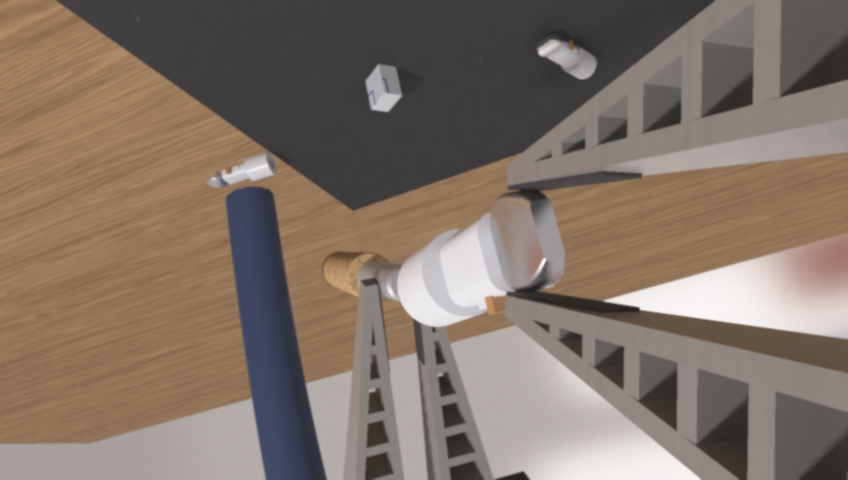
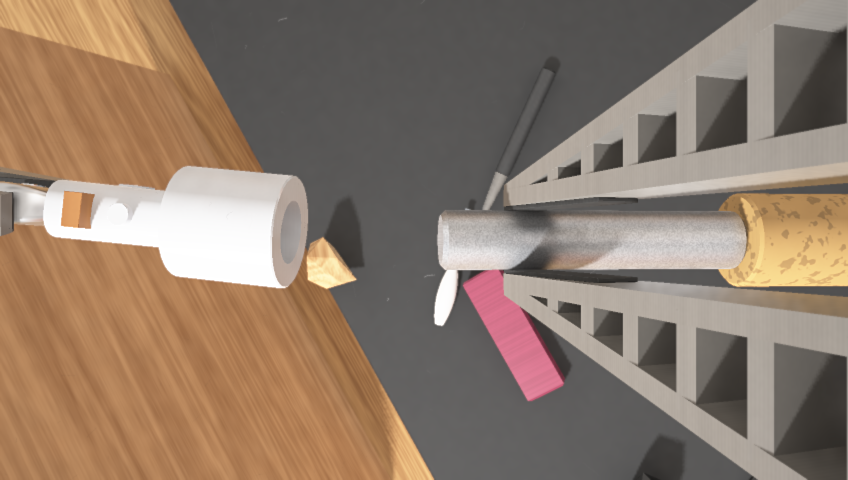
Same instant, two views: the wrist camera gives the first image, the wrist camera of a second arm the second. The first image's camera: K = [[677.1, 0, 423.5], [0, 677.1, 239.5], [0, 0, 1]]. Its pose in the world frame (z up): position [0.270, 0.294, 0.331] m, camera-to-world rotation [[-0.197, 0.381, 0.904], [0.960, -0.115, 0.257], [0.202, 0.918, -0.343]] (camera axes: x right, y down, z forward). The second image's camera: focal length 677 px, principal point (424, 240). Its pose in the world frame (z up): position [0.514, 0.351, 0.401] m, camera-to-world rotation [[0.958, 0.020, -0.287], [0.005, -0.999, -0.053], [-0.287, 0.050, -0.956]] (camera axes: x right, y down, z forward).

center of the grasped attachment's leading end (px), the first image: (435, 286)
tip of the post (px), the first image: (405, 283)
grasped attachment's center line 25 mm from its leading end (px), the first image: (468, 270)
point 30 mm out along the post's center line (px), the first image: (430, 288)
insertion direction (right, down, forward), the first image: [-0.26, 0.01, 0.97]
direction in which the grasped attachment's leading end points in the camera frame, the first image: [-0.31, 0.23, 0.92]
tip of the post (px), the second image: (440, 239)
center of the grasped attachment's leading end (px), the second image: (291, 232)
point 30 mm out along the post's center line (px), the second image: (292, 239)
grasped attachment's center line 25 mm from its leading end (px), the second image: (174, 220)
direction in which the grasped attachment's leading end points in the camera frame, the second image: [0.99, 0.10, -0.12]
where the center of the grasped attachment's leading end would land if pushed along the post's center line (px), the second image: (440, 232)
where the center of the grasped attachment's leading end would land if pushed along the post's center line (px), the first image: (410, 281)
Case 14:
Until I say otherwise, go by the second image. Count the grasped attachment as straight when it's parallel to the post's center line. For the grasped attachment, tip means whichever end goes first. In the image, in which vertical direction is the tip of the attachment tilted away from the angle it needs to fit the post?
Down
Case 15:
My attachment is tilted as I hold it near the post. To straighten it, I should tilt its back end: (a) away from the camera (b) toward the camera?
b
